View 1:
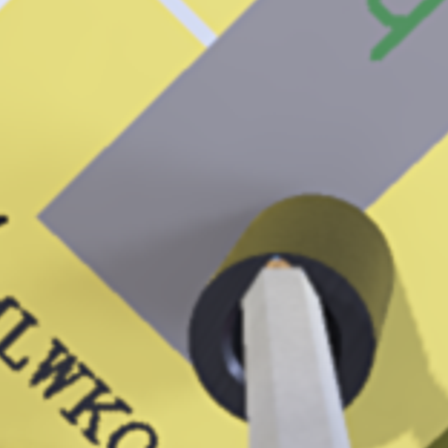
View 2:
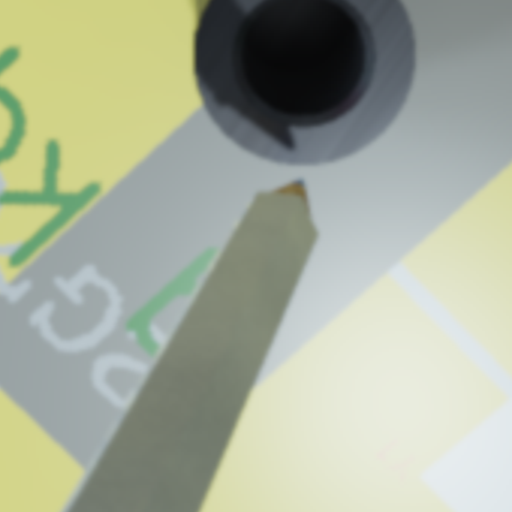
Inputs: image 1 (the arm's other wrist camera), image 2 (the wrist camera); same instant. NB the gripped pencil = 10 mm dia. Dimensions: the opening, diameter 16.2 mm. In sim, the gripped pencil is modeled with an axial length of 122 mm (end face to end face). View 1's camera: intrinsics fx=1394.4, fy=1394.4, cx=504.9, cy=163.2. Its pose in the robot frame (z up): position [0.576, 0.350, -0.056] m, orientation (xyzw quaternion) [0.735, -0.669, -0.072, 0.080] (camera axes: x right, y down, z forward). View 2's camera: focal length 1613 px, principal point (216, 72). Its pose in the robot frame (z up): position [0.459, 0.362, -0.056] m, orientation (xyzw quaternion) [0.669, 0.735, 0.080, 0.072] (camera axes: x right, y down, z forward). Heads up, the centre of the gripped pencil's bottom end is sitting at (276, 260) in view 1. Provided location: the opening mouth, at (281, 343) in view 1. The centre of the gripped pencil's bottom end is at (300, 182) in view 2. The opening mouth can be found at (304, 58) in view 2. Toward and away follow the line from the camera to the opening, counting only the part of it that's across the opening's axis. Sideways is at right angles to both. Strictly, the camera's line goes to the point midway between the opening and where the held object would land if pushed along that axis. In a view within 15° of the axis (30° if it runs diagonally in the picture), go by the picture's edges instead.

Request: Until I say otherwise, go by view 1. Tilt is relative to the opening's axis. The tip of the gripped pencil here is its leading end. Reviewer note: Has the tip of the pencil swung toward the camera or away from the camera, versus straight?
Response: The tip has swung 5° away from the camera.
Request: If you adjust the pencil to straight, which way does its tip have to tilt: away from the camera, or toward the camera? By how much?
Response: Toward the camera, 5 degrees
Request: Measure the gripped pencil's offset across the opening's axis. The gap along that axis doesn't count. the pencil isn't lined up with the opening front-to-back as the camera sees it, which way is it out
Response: forward, toward the camera
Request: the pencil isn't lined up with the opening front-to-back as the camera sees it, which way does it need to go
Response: back, away from the camera
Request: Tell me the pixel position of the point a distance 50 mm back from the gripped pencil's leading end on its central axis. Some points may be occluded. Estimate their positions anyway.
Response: (291, 381)
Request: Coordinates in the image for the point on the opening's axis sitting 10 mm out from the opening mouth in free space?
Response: (271, 366)
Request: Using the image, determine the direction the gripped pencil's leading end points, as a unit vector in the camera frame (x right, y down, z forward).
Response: [-0.19, -0.21, 0.96]
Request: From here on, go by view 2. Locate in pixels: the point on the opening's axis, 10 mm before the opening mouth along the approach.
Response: (308, 74)
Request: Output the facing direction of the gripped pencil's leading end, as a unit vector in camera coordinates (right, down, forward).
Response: [0.19, -0.21, 0.96]
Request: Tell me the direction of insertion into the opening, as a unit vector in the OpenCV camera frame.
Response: [0.00, -0.21, 0.98]
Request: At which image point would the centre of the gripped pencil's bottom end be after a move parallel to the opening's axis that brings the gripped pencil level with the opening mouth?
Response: (298, 169)
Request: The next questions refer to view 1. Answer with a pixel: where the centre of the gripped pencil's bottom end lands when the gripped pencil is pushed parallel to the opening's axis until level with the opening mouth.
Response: (282, 249)
